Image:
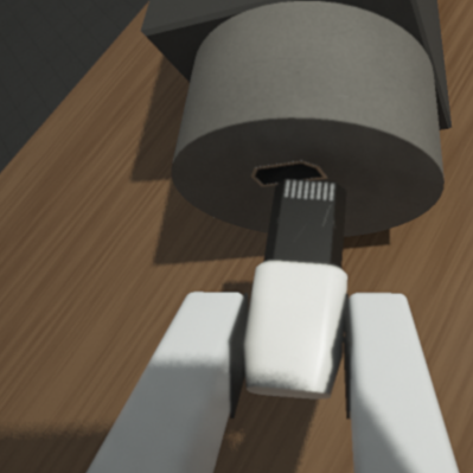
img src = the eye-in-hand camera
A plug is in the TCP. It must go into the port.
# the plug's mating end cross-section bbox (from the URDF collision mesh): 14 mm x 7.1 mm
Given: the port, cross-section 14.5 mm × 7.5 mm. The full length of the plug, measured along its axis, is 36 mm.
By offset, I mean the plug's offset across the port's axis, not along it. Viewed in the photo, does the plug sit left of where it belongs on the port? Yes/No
No
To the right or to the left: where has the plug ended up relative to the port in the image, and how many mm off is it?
To the right, 5.3 mm
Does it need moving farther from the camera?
Yes.
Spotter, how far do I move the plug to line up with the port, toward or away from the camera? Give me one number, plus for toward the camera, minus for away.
-8.1 mm
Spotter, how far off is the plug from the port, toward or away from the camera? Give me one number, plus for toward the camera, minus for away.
+8.1 mm
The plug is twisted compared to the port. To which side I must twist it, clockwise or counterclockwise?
Counterclockwise
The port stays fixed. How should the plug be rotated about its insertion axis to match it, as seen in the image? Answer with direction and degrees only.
counterclockwise 20 degrees
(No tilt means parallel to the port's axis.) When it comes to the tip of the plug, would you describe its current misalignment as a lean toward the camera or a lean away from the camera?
Away
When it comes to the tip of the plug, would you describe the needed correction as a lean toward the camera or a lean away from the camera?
Toward
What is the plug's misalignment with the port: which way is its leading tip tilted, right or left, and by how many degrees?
Right, 3 degrees
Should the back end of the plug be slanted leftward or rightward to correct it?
It should be slanted rightward.
